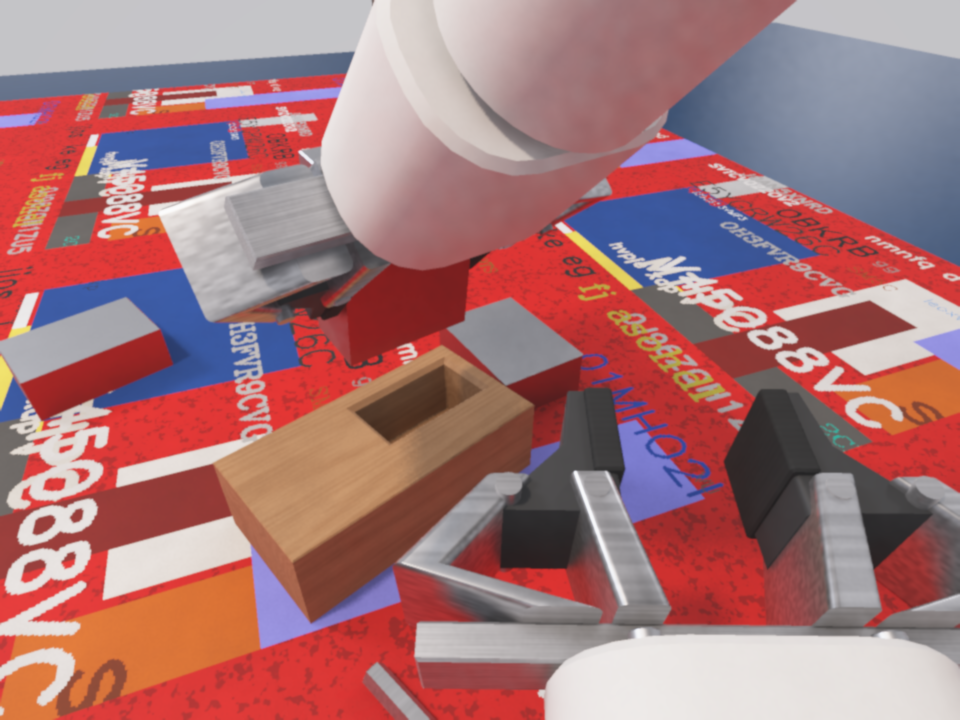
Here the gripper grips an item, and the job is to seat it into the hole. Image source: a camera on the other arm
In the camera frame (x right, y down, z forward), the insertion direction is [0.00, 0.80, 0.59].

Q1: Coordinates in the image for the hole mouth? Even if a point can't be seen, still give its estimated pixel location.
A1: (419,397)
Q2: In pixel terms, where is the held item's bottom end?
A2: (393,325)
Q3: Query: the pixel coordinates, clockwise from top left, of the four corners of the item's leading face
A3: (321,328), (429,290), (462,321), (351,365)
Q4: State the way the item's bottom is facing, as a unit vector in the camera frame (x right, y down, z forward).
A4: [-0.09, 0.73, 0.67]
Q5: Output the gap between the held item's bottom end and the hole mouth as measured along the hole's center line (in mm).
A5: 42
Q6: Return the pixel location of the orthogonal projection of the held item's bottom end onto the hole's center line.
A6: (412,305)
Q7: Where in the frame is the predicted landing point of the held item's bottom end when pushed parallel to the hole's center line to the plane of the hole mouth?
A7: (402,418)
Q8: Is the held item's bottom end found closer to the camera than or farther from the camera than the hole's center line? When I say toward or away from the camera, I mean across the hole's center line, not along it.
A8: closer
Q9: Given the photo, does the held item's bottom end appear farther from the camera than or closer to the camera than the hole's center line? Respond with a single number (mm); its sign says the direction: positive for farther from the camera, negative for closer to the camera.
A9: -11
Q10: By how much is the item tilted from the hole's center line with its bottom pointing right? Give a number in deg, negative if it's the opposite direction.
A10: -4
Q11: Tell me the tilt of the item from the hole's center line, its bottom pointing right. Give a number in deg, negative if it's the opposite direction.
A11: -4
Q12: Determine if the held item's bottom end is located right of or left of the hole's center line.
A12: left
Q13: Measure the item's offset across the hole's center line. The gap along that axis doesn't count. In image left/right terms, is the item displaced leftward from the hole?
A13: Yes
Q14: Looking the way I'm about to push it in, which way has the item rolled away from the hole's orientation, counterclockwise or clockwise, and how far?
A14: Clockwise, 6°.
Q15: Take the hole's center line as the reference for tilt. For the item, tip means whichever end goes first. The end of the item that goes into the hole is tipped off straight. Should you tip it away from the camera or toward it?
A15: toward
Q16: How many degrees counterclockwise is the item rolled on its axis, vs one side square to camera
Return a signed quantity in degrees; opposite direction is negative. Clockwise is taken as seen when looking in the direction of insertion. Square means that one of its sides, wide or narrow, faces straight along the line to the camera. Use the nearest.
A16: 30
